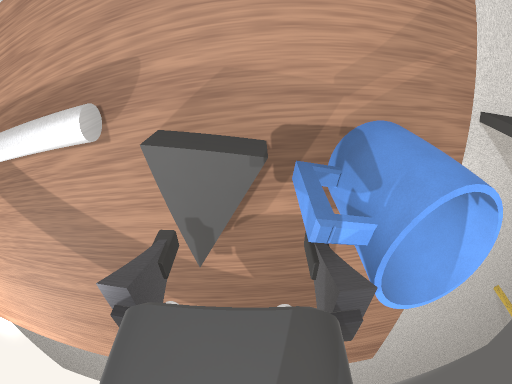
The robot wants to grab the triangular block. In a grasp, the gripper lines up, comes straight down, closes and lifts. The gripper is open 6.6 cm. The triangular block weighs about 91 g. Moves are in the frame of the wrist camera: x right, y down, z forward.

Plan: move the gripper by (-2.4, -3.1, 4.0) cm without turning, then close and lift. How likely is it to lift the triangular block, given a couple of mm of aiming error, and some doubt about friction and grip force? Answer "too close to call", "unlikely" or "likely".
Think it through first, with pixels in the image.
Open fingertips: (162, 181) and (257, 180)
Their height above the table: 0.8 cm
Way in: clear.
The fingers overlap it by 2.3 cm from their tips.
Width at the pads: 5.2 cm
Once gripped, the pads press on it about 20° from head-on.
Weight: about 91 g
Center of mass: (204, 185), 0.1 cm horizontally from the middle of where it's gripped
The pads can hold that.
Answer: likely
